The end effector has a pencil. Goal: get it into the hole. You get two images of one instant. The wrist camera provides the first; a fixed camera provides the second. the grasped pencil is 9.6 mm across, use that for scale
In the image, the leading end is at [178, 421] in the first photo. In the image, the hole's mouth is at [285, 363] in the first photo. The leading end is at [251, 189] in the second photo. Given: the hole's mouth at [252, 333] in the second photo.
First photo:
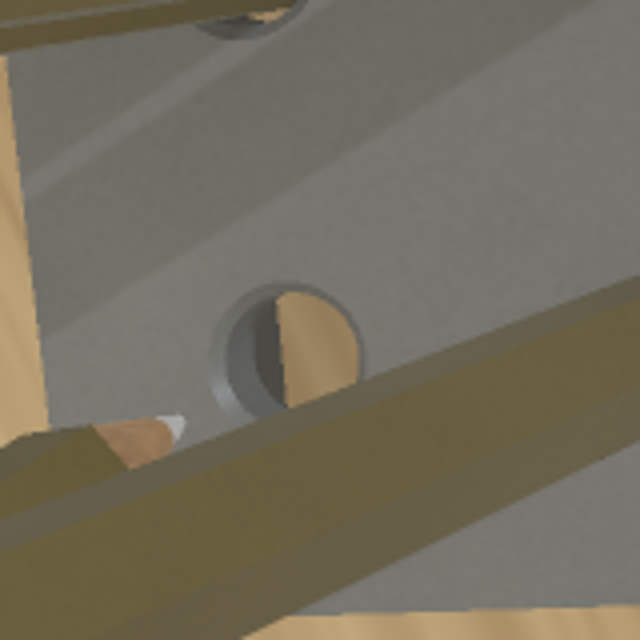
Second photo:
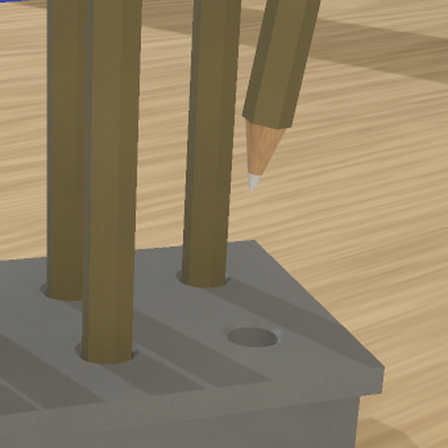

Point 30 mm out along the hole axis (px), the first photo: [85, 434]
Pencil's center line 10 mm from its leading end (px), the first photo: [102, 472]
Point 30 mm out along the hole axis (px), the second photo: [262, 189]
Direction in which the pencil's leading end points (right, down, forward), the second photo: [-0.22, 0.91, 0.34]
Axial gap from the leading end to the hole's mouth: 28 mm
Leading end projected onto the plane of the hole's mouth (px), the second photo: [242, 322]
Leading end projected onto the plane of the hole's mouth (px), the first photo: [360, 354]

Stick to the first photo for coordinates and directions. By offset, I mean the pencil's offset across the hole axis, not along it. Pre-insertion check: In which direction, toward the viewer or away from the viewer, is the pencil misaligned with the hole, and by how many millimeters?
Toward the viewer, 5 mm

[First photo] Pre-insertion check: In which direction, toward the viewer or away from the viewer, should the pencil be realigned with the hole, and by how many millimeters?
Away from the viewer, 5 mm

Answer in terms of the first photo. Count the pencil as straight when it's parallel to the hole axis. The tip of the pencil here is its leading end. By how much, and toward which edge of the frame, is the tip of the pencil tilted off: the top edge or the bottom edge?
8° toward the top edge

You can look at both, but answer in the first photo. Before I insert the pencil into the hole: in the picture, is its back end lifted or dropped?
Dropped

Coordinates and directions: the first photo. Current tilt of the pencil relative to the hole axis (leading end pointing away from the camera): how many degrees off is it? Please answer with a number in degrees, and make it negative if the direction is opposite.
-4

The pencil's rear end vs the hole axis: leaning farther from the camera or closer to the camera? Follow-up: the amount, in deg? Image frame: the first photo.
4° farther
